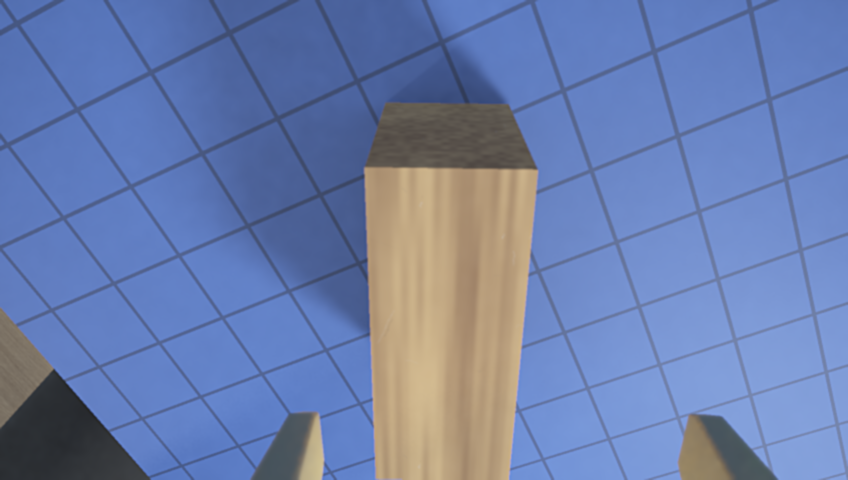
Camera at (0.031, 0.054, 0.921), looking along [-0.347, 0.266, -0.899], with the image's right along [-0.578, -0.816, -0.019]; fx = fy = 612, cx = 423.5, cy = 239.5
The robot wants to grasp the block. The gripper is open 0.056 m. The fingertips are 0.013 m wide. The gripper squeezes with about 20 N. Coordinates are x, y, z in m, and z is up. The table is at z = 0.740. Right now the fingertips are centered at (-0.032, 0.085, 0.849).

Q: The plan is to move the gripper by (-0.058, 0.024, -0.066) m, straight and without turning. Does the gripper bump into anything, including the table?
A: Yes.

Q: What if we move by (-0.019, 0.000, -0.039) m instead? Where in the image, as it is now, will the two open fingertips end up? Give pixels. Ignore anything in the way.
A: (403, 364) and (656, 365)
